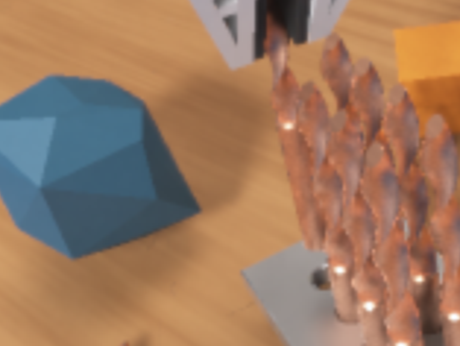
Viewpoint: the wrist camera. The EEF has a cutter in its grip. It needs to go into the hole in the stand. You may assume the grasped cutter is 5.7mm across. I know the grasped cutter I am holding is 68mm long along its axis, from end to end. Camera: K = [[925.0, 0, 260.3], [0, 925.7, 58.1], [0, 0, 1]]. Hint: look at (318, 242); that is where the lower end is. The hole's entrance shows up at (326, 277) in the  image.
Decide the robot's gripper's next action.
It's lined up and straight, so guide it straight in.
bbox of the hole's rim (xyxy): [311, 266, 340, 288]
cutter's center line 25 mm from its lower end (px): (295, 140)
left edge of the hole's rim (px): (311, 280)
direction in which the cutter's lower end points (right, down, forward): [0.19, 0.83, 0.52]
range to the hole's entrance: 18.8 cm
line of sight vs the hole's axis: 45°
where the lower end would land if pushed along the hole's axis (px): (326, 276)
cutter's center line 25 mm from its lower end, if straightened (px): (296, 140)
